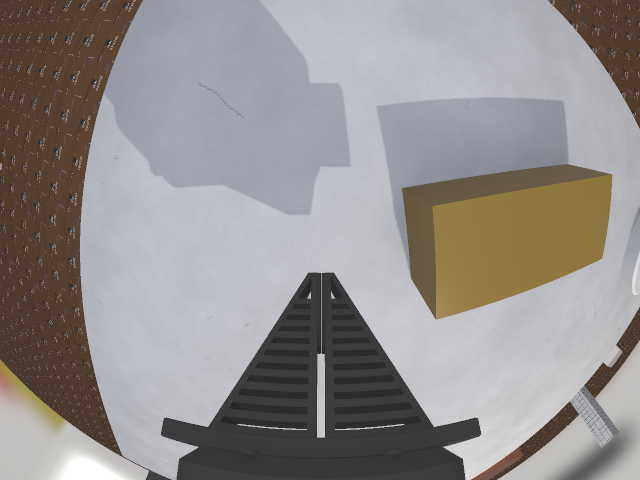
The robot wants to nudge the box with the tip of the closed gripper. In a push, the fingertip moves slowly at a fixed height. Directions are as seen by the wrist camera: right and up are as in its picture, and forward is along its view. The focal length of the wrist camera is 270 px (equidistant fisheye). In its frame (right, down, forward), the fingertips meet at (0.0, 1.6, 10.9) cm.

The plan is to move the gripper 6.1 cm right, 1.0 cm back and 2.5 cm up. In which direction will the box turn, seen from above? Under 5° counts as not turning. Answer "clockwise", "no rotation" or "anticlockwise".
clockwise
